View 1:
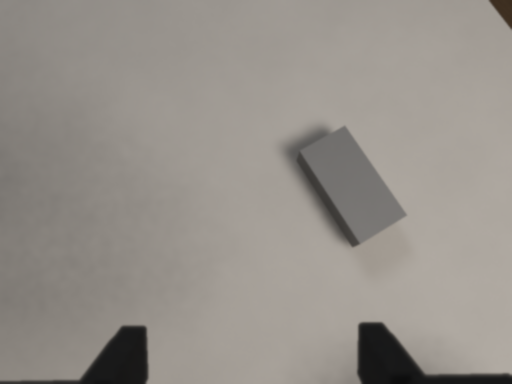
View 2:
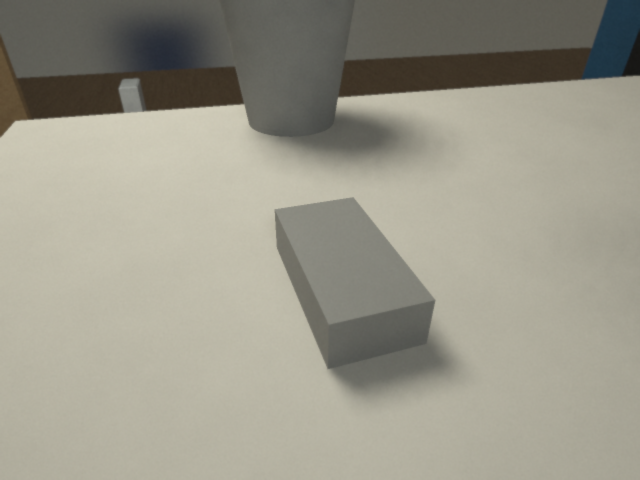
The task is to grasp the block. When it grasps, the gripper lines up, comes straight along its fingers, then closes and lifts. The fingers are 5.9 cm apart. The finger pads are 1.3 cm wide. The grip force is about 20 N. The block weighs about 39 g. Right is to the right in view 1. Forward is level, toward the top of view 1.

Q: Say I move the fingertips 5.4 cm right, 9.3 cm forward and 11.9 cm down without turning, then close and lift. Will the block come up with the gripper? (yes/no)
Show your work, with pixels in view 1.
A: Open fingertips: [291, 168] and [384, 167]
Their height above the table: 1.0 cm
Way in: clear.
The fingers overlap it by 1.2 cm from their tips.
Width at the pads: 4.8 cm
Once gripped, the pads press on it about 5° from head-on.
Weight: about 39 g
Center of mass: [348, 186]
The pads can hold that.
Answer: yes
